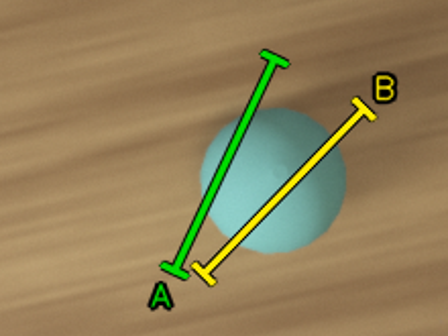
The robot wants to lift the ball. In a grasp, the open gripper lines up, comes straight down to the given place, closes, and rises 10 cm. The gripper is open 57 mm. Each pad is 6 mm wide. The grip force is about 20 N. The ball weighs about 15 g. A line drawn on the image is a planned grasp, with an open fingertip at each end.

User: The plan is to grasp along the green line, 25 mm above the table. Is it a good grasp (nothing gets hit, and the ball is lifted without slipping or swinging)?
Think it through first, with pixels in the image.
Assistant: Open fingertips: (174, 270) and (274, 58)
Way in: clear.
The fingers overlap it by 9 mm from their tips.
They meet a corner or a slope.
That's too steep for friction to hold.
Answer: No.
